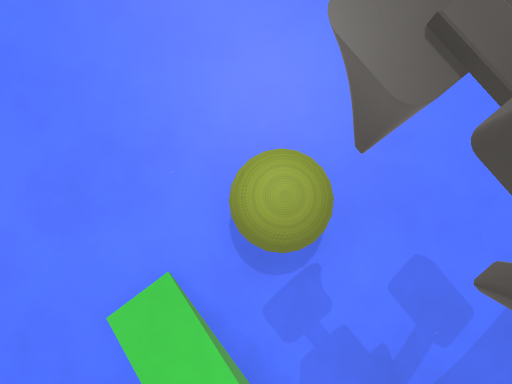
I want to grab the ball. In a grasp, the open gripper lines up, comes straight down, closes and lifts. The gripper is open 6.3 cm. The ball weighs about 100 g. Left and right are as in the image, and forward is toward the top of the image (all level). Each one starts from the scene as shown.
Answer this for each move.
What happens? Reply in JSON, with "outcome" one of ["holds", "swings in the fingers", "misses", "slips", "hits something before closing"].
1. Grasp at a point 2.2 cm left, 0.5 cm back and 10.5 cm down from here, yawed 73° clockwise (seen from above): {"outcome": "slips"}
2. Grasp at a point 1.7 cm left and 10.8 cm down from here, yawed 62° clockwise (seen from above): {"outcome": "slips"}
